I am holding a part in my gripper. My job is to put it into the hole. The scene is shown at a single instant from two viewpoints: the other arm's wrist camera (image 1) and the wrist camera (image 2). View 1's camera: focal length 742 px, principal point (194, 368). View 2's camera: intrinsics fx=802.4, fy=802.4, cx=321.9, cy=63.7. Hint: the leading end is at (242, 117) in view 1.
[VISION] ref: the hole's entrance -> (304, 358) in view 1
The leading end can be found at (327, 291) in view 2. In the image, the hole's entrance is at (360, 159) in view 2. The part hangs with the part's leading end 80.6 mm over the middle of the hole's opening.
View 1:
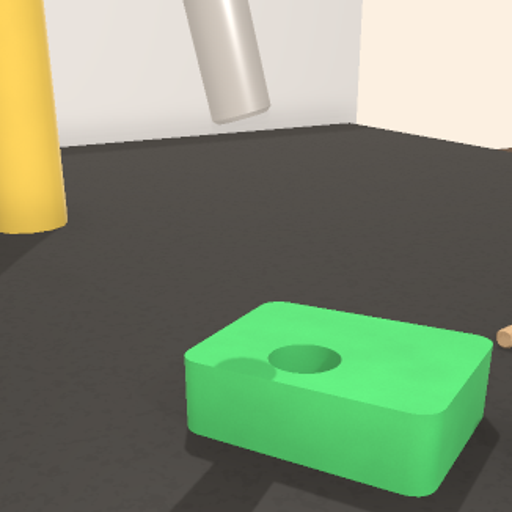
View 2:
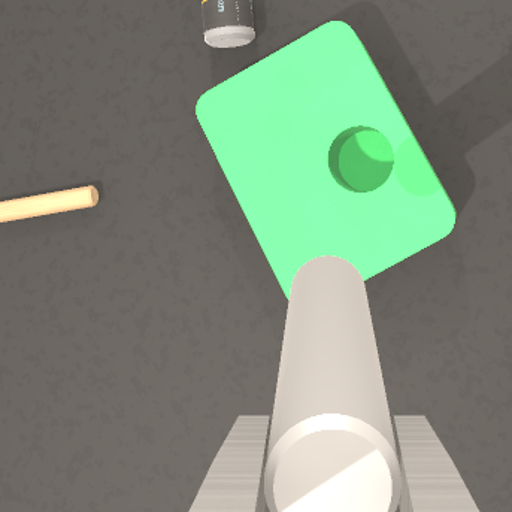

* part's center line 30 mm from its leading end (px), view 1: (222, 30)
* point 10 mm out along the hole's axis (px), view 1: (305, 332)
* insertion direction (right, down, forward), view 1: [0.04, 0.91, 0.41]
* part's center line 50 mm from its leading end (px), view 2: (329, 353)
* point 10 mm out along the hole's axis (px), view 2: (357, 158)
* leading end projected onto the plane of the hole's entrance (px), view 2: (362, 265)
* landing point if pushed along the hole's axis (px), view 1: (244, 324)
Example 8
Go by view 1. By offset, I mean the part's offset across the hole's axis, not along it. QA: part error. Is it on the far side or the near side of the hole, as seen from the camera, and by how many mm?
Far side, 33.8 mm
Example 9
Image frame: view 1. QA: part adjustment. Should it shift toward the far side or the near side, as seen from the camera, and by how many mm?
Near side, 33.8 mm
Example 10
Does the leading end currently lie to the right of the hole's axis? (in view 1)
no
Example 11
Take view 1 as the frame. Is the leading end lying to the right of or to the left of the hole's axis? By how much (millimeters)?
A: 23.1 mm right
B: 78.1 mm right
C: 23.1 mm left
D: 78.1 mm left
C
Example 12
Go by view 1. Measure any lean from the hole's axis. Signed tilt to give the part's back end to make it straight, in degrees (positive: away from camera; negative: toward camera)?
-2°
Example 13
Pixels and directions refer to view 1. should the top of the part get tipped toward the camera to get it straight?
yes
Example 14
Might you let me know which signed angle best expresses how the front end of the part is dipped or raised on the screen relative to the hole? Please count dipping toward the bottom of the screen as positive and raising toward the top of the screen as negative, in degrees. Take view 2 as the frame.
-9°
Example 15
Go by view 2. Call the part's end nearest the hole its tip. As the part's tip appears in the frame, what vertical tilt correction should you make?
Tip tilted down
